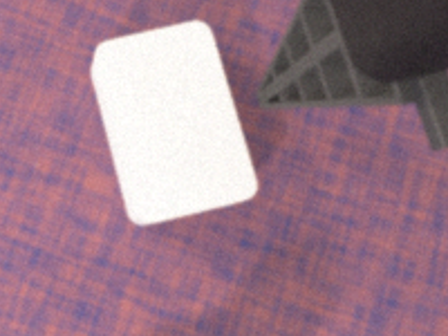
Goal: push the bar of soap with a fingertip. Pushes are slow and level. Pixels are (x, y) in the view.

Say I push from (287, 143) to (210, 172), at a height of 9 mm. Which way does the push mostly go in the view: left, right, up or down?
left

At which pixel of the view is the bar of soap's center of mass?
(168, 124)

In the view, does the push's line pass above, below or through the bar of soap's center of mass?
Below it

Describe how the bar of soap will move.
It slides, and turns clockwise by about 15° (seen from above).
